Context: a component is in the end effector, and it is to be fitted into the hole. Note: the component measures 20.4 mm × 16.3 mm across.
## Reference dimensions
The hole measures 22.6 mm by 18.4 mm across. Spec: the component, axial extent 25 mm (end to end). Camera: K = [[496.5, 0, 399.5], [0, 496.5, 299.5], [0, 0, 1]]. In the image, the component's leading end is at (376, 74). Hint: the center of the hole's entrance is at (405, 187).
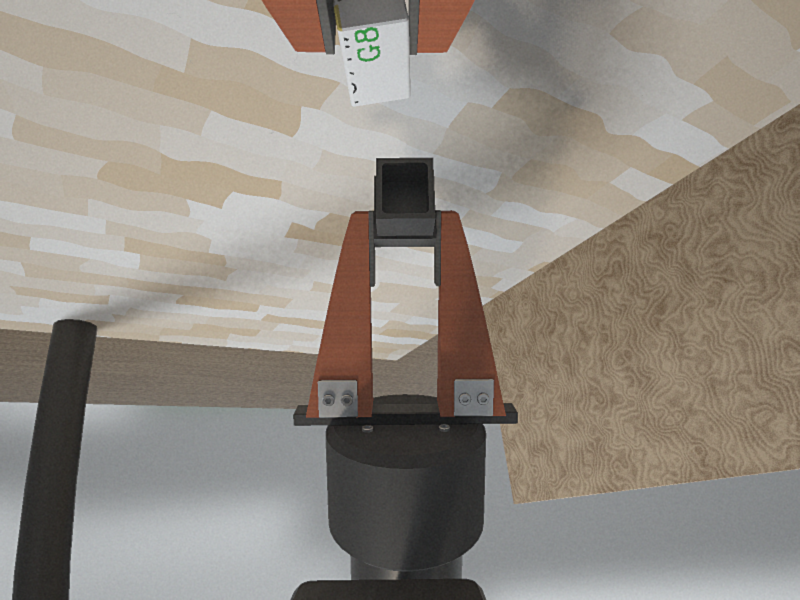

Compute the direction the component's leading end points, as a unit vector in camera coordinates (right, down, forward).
[0.04, 0.34, 0.94]
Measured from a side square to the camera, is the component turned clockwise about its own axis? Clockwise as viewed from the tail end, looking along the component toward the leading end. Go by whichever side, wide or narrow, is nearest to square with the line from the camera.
No
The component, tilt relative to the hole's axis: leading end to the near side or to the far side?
Near side
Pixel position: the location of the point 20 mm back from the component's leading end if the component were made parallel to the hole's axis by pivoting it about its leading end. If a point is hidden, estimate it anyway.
(372, 12)
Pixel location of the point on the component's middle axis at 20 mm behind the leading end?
(369, 10)
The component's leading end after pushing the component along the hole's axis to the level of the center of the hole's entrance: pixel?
(382, 188)
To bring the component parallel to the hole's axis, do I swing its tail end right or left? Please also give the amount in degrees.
Right, 2.4 degrees
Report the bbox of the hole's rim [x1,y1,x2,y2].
[381, 162, 429, 213]
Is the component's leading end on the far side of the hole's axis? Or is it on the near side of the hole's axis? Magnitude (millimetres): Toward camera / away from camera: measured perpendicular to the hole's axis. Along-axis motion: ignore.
Near side, 0.3 mm
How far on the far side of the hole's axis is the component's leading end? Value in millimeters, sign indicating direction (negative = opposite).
-0.3
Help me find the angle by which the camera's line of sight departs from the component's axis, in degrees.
44.7 degrees
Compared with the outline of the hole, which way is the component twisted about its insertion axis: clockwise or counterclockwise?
It's twisted counterclockwise.
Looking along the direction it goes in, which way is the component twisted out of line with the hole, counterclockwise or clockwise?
It's twisted 8.6° counterclockwise out of line.
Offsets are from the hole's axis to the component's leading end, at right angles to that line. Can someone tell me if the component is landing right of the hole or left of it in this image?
It's landing left of it.
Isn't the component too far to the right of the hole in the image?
No
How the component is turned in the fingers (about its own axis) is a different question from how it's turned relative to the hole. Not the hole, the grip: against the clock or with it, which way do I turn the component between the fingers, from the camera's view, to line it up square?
with
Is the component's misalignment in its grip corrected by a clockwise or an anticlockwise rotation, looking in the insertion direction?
Clockwise
